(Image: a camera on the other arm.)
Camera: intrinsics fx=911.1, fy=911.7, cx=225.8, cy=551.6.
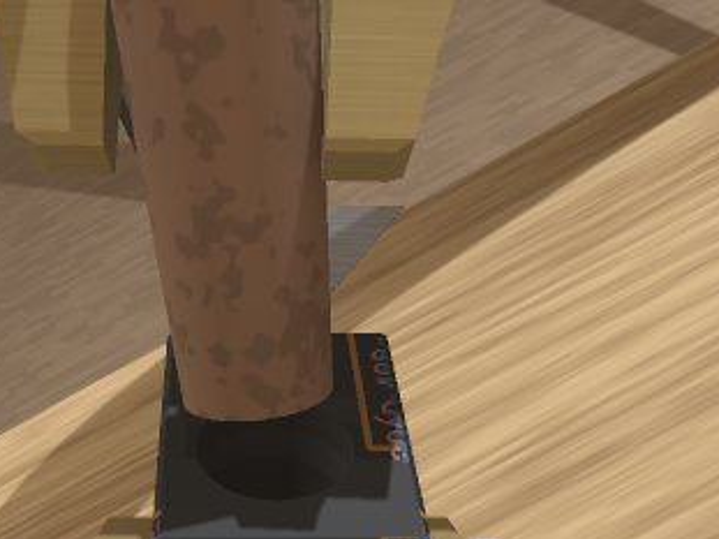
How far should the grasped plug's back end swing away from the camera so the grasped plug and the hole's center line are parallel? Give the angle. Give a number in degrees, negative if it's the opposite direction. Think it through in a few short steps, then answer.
If it were straight, the grasped plug would be seen about 54° from end-on
It's seen about 70° from end-on
Its back end leans 70 - 54 = 16° farther from the camera, so its tip points closer to the camera
Final answer: -16
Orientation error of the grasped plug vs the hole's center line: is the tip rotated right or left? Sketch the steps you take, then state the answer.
Tip at (257, 392)
30 mm back along its center line: (219, 36)
If it were straight, that would be at (267, 53)
The difference has a component of 53.0 px left
At about 13.11 px/mm, that's 53.0 / 13.11 = 4.0 mm
Its back end leans asin(4.0 / 30) = 8° that way, so its tip points right
Final answer: Right
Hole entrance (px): (274, 446)
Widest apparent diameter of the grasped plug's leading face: 150 px
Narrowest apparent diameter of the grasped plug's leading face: 51 px
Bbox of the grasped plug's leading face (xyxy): [183, 367, 332, 421]
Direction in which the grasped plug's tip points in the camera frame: [0.12, 0.86, 0.49]
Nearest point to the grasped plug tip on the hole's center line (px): (276, 395)
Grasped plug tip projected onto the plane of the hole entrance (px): (256, 443)
